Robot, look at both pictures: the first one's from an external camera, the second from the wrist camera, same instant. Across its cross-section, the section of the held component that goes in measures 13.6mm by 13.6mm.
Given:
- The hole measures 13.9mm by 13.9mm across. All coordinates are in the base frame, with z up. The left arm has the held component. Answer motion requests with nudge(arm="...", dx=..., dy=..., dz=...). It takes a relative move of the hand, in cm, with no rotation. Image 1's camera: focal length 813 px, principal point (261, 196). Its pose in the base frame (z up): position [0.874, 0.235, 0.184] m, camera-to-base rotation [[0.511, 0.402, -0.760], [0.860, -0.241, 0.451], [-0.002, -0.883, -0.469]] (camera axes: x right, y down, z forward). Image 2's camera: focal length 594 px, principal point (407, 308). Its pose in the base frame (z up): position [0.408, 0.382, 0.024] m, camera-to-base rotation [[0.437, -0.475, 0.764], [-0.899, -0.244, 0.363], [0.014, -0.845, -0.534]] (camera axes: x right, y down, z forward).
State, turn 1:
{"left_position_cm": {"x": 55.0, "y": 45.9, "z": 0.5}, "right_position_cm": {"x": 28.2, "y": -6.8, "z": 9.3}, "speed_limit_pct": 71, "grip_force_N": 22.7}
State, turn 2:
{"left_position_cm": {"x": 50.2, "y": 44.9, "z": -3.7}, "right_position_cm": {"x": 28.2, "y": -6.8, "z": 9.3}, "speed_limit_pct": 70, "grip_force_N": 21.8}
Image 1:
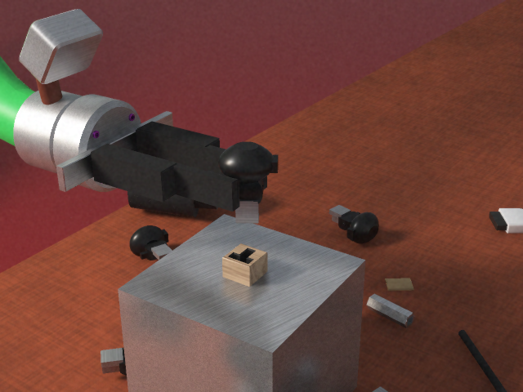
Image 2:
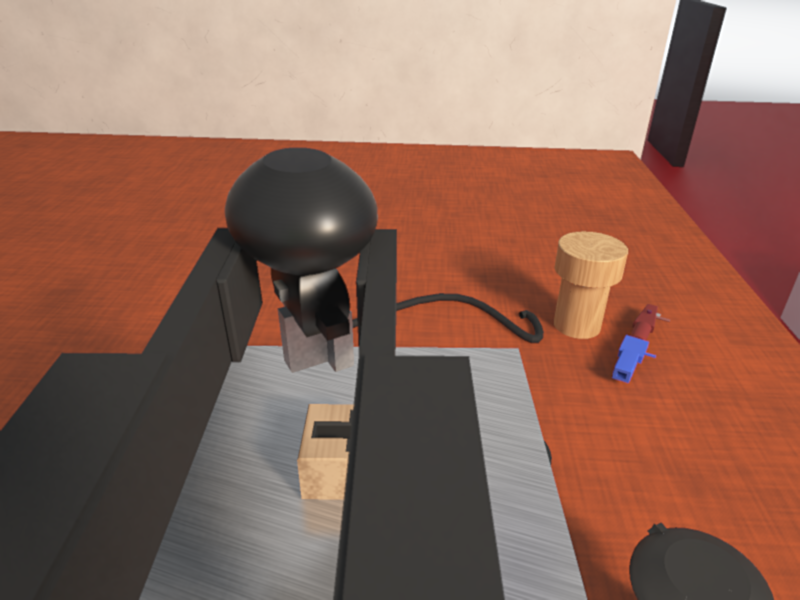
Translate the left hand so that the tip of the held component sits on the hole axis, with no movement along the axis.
nudge(arm="left", dx=0.3, dy=-0.4, dz=0.0)
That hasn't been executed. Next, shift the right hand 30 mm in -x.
nudge(arm="right", dx=-3.0, dy=0.0, dz=0.0)
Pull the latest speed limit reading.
70%
